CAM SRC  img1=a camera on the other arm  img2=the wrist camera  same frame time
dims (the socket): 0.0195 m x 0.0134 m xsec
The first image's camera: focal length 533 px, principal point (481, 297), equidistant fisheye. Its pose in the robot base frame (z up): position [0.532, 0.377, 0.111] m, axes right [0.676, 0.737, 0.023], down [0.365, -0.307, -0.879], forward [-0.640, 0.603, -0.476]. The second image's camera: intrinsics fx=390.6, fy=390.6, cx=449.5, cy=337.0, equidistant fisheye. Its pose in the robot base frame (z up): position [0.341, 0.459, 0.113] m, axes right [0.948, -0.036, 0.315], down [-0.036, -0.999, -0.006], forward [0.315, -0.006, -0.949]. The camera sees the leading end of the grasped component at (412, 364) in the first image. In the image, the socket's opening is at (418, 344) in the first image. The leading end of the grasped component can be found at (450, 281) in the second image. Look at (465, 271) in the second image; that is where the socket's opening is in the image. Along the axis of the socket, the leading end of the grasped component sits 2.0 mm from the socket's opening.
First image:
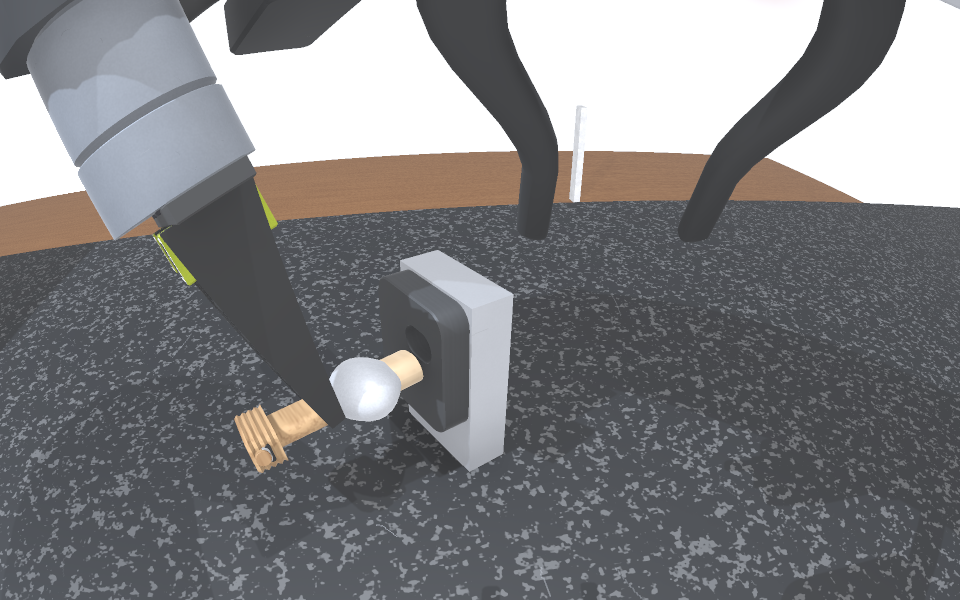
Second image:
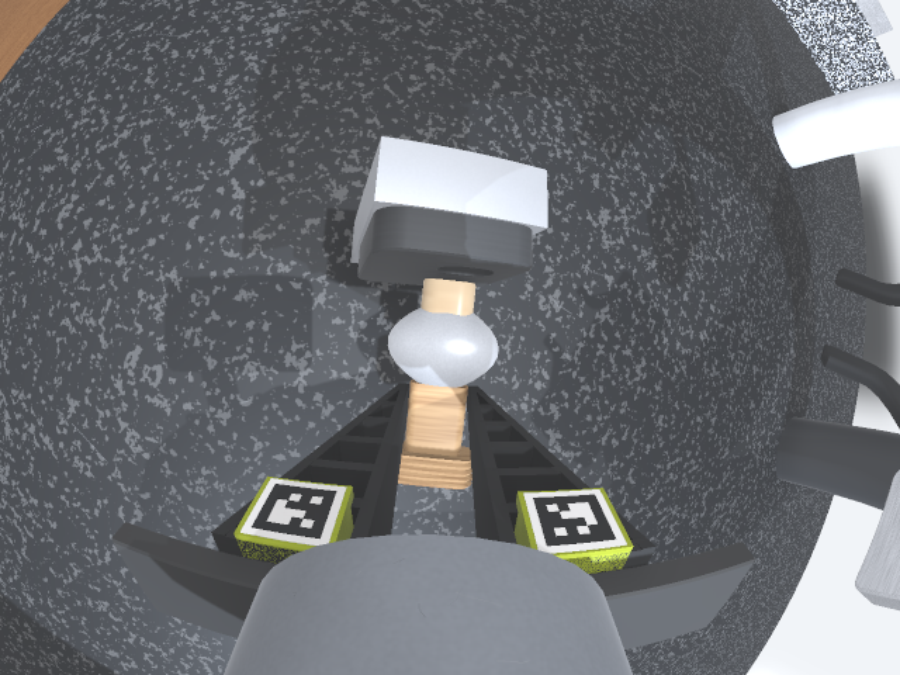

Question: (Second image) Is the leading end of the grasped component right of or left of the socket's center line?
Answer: left
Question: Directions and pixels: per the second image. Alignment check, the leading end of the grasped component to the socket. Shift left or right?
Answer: right
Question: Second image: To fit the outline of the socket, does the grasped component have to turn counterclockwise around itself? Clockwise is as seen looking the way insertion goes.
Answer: no
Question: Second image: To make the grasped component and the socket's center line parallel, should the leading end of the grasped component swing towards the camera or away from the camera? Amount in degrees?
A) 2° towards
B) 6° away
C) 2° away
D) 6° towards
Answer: B
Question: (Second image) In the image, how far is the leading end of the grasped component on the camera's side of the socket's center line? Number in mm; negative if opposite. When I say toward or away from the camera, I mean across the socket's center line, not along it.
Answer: -9.0
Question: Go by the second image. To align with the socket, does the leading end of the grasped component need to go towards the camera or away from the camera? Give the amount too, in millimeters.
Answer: 9.0 mm towards
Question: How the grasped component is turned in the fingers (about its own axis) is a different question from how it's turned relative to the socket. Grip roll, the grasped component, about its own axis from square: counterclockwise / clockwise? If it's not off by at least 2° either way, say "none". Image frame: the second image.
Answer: none
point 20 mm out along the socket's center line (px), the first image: (373, 360)
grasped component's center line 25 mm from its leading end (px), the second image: (442, 351)
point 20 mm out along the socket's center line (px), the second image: (463, 332)
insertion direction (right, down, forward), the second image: [0.04, -1.00, 0.02]
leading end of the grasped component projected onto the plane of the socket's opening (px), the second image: (450, 275)
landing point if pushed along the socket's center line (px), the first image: (416, 362)
